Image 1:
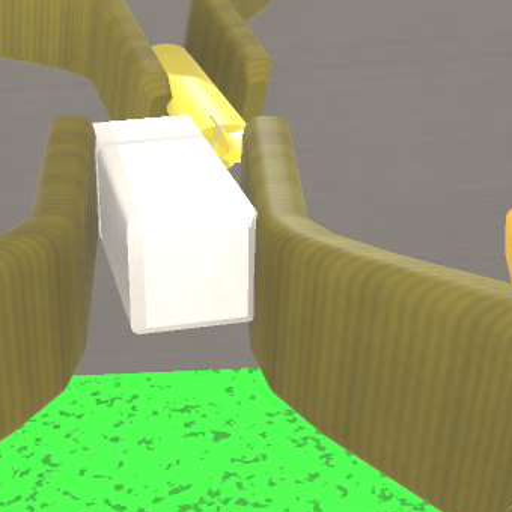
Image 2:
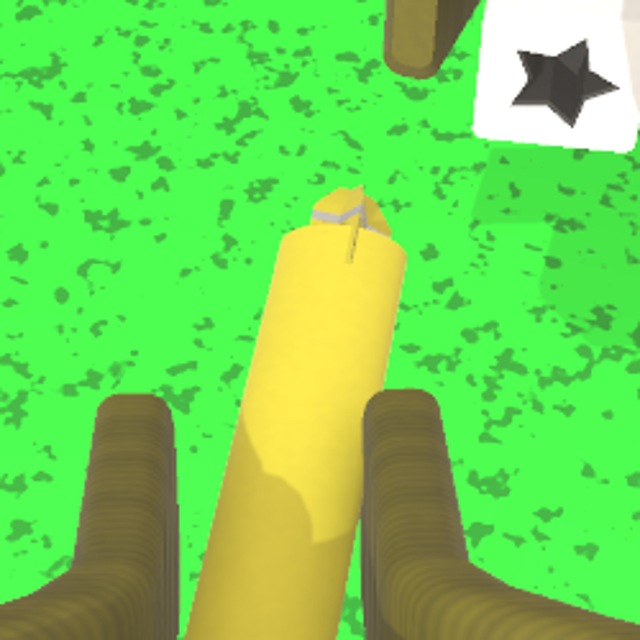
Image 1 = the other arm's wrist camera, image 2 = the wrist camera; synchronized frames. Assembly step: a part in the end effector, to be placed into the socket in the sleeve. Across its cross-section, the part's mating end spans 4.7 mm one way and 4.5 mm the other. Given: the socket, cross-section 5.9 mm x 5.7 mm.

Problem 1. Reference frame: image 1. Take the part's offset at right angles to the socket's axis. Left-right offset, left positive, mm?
-11.2 mm
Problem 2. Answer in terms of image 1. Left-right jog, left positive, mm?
11.2 mm
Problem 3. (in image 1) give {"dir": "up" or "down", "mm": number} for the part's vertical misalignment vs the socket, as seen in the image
{"dir": "down", "mm": 2.7}
